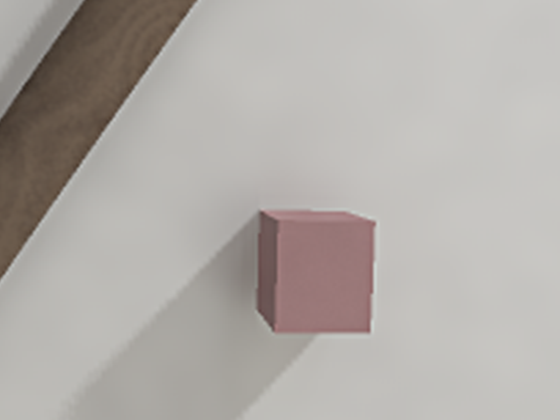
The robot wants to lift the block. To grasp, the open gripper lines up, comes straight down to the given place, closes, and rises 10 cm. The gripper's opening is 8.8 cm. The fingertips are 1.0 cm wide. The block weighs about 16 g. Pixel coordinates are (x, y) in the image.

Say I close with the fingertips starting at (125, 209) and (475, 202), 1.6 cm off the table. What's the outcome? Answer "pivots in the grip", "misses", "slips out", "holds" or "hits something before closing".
holds
